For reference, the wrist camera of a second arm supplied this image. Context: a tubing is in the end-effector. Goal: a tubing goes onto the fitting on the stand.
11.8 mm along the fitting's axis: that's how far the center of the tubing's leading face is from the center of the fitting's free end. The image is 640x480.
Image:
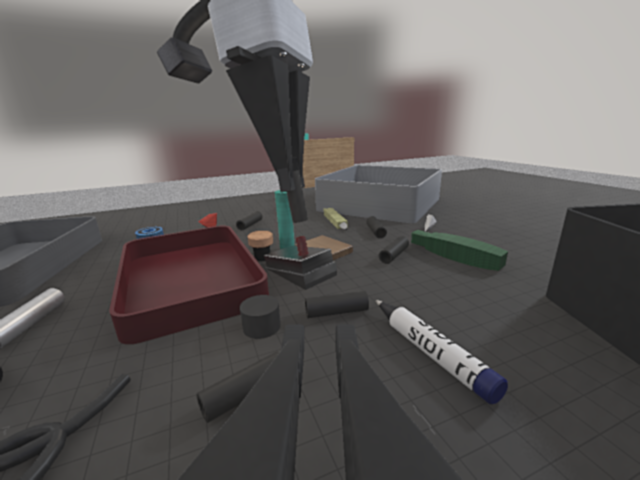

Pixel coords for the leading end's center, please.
(300, 221)
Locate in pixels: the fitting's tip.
(300, 236)
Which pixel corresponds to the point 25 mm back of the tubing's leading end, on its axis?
(295, 193)
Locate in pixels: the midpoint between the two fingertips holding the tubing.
(293, 189)
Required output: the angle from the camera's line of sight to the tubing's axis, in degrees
82°
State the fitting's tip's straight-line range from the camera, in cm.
27.9 cm
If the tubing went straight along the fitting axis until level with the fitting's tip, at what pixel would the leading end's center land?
(302, 233)
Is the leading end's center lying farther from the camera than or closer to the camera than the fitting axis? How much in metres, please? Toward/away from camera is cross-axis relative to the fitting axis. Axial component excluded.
Unclear from this view: somewhere between 0.0010 m closer and 0.0190 m farther. I'd look again from closer, or from another side.
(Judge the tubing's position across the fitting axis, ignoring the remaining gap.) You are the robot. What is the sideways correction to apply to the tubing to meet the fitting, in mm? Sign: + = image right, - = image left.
-2.8 mm
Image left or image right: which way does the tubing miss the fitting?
Image right
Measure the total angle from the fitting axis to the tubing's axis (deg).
1°
